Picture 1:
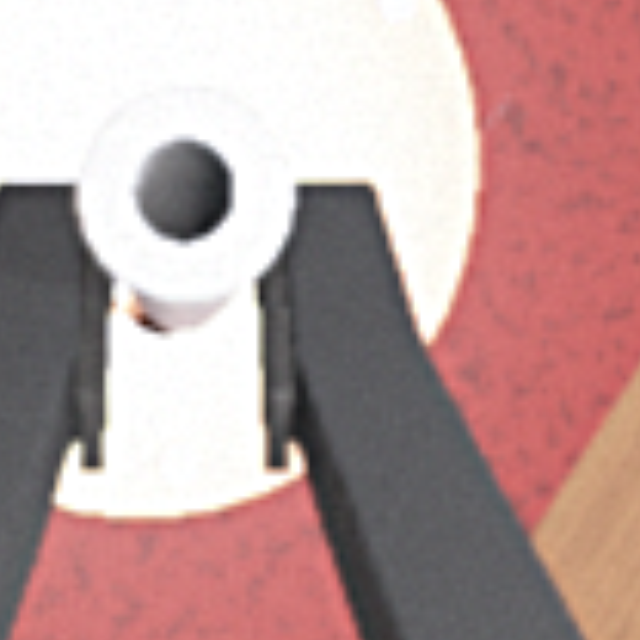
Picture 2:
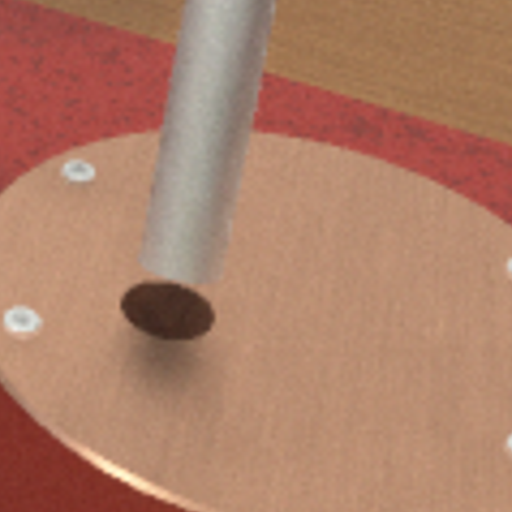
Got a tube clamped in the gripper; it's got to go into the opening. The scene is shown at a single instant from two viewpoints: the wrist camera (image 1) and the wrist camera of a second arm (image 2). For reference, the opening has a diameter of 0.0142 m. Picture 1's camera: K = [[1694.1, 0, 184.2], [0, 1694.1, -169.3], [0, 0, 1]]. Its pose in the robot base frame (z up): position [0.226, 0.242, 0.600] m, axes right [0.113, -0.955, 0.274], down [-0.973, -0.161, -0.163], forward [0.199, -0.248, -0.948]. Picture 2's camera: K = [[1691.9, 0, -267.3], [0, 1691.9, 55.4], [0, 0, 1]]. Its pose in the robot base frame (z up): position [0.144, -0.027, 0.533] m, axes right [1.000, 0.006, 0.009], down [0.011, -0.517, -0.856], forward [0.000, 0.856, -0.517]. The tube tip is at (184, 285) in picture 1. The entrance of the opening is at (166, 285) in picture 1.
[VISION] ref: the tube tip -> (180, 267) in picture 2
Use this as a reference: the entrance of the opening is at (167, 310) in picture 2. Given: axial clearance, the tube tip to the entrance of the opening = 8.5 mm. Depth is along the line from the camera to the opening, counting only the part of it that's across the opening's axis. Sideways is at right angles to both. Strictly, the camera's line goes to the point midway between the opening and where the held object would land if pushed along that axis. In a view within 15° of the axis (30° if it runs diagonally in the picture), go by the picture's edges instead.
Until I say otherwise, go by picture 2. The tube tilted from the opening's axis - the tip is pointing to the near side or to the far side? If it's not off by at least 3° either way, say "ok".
near side
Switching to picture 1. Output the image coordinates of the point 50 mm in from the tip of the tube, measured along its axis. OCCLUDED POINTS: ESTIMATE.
(184, 266)
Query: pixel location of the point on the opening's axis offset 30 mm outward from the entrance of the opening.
(231, 307)
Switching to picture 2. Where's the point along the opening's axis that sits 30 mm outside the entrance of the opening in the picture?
(196, 149)
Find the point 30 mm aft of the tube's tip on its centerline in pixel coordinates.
(215, 77)
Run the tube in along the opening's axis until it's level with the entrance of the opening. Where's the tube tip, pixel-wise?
(172, 311)
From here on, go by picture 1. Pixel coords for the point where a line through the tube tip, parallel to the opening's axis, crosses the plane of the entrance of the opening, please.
(168, 280)
